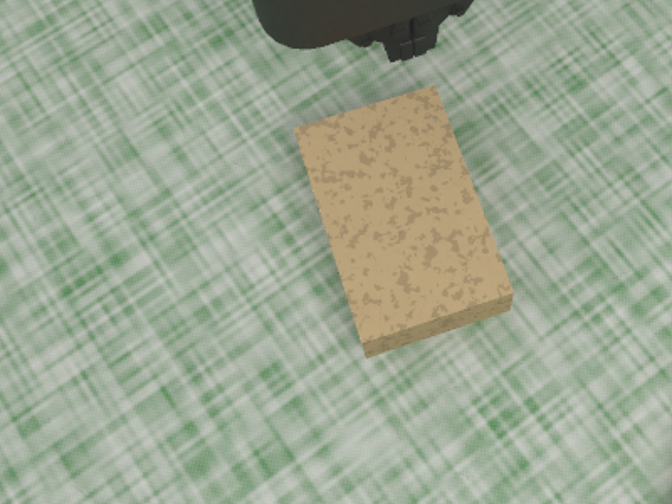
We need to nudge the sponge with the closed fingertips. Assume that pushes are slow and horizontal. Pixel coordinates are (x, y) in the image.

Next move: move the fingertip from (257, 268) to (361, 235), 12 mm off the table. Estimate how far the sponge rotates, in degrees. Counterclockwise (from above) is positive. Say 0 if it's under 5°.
0
